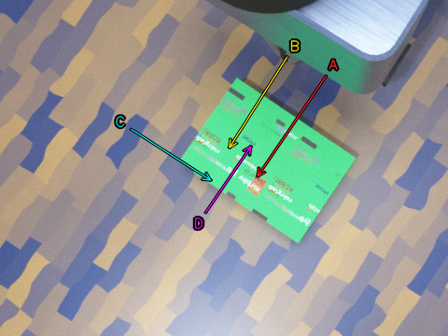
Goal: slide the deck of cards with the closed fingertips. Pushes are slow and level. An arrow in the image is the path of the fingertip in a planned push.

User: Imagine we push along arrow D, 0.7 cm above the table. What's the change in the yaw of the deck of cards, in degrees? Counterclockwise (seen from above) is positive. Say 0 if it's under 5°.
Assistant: -17

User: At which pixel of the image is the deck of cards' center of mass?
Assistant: (268, 161)

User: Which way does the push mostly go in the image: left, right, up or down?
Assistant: up

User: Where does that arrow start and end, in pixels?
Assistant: From (205, 212) to (250, 146)
